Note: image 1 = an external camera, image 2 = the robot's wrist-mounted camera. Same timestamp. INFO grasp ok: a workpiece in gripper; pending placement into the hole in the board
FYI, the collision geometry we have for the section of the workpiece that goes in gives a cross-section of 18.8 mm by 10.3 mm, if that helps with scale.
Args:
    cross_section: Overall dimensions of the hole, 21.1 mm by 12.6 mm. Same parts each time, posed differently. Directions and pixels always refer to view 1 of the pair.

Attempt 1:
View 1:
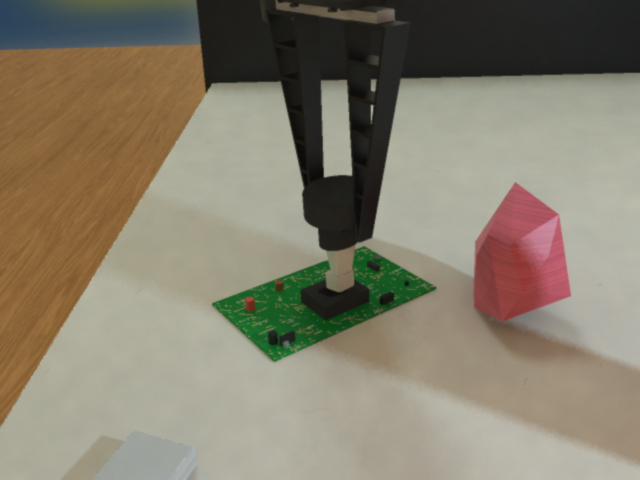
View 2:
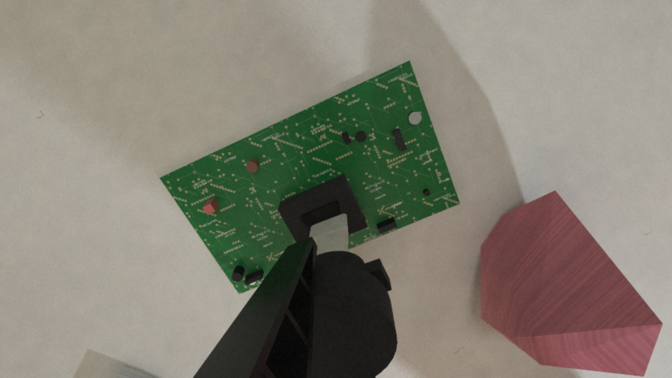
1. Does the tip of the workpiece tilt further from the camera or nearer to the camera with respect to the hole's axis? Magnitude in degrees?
further, 5 degrees
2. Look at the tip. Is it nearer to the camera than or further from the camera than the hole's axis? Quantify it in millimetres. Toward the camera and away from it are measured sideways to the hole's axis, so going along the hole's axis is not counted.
nearer, 2 mm
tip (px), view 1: (342, 285)

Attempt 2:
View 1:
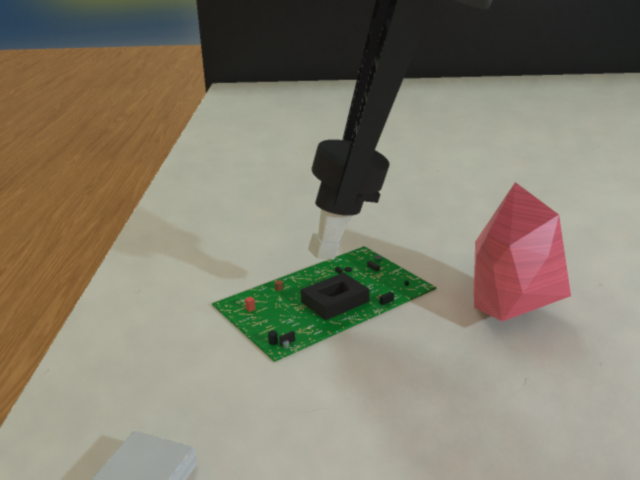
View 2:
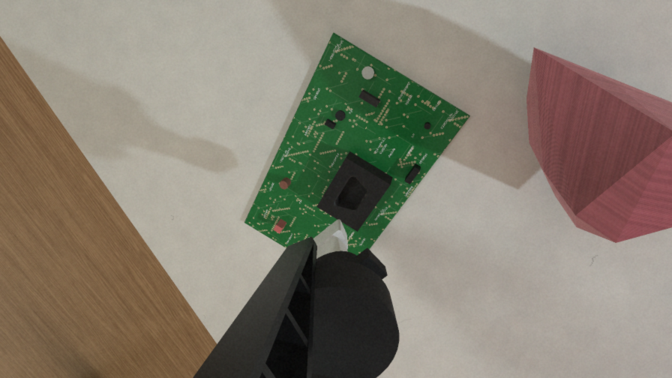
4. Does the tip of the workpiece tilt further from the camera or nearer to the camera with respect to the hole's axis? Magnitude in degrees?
further, 2 degrees
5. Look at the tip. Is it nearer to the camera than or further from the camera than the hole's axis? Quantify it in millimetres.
nearer, 6 mm
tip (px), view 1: (323, 254)

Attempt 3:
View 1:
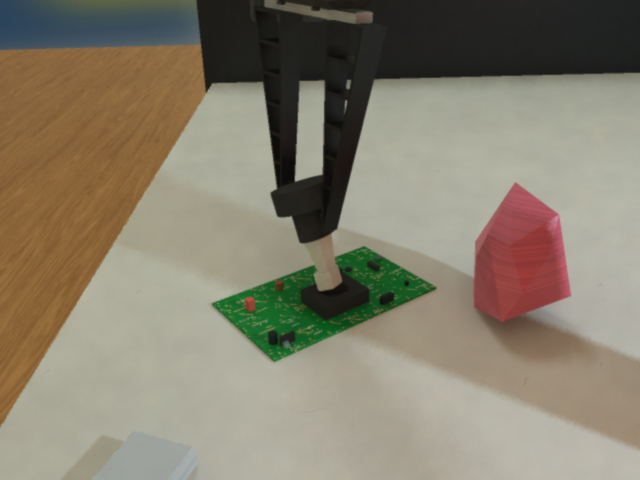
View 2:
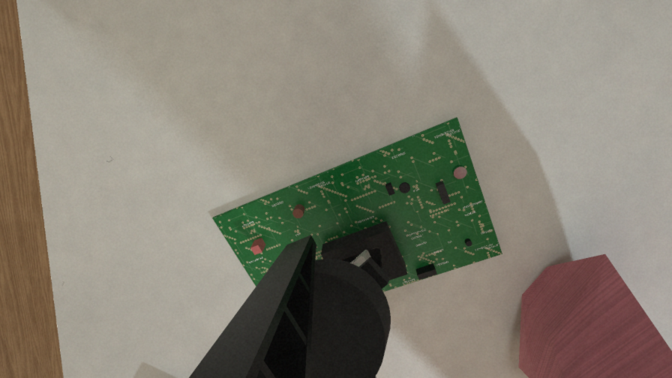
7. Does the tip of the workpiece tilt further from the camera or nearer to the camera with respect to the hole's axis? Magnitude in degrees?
nearer, 14 degrees
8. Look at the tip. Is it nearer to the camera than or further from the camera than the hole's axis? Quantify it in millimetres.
0 mm
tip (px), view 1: (331, 285)
